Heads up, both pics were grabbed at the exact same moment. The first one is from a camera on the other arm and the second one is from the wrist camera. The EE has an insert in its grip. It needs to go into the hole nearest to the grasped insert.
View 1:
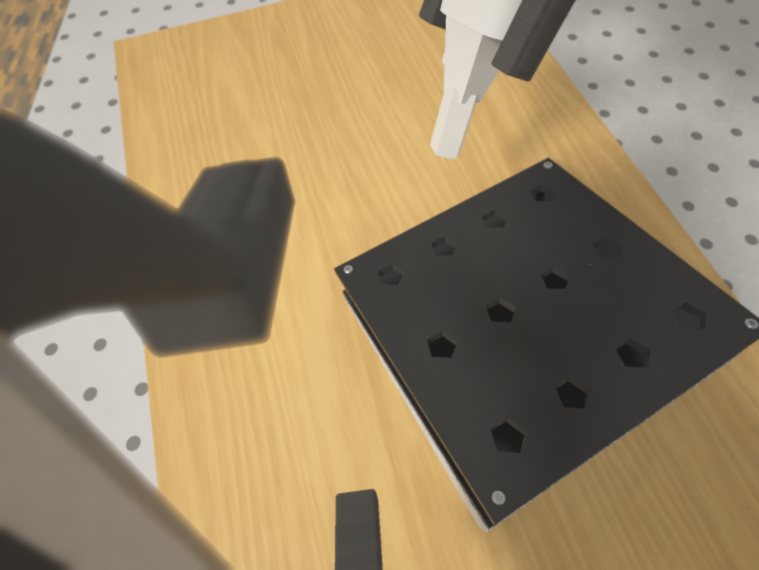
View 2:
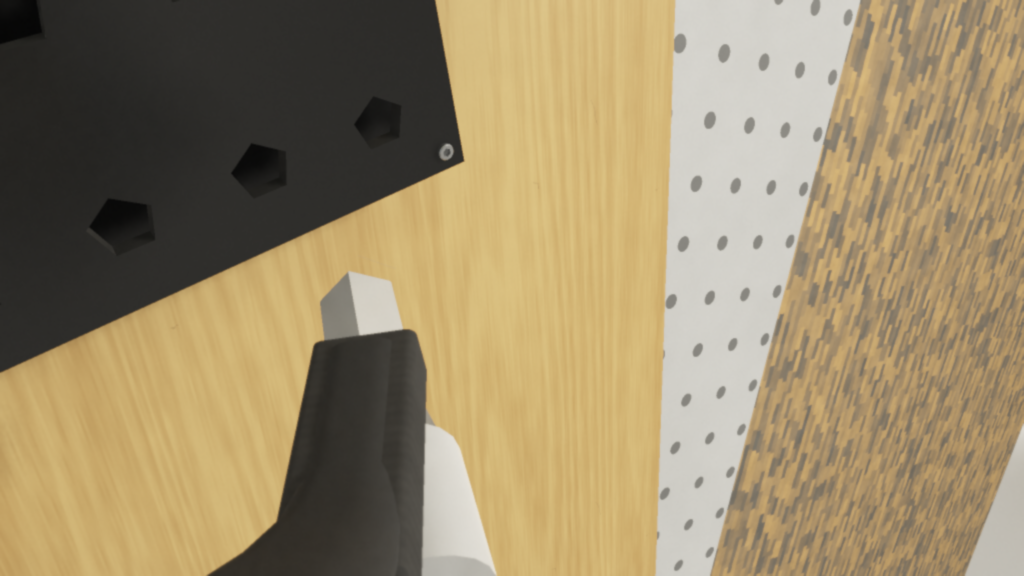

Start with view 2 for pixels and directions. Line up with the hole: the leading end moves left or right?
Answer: Right
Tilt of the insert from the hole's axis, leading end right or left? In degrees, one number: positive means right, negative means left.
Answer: 20
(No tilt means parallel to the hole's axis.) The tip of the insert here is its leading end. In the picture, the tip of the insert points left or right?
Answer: right
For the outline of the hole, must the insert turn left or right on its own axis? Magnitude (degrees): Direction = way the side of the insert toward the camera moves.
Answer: Right, 1°
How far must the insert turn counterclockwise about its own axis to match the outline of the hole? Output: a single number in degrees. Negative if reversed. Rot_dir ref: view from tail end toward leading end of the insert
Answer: -1
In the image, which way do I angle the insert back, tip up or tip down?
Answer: Tip down
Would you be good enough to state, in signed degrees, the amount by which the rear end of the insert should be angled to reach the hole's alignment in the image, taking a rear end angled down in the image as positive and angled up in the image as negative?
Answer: -4°
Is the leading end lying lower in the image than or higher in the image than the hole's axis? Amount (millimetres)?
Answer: Lower, 4.0 mm
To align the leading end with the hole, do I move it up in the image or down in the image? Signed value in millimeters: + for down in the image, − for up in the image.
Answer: -4.0
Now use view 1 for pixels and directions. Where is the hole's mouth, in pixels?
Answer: (444, 246)
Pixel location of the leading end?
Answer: (445, 151)
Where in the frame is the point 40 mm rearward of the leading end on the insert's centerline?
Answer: (481, 32)
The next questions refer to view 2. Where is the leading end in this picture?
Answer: (358, 298)
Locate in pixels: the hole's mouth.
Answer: (262, 170)
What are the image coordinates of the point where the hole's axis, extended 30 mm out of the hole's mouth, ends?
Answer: (318, 224)
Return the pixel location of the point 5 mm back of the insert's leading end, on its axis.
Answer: (361, 317)
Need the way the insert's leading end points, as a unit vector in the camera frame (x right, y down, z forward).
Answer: [-0.28, -0.60, 0.75]
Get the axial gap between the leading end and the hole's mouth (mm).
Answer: 50.9 mm
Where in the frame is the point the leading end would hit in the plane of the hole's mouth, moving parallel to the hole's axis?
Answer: (254, 190)
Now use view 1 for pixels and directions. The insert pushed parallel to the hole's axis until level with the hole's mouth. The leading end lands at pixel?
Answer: (445, 238)
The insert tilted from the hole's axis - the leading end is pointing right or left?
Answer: Left
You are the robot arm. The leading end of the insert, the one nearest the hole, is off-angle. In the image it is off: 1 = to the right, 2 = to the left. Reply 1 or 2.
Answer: 2
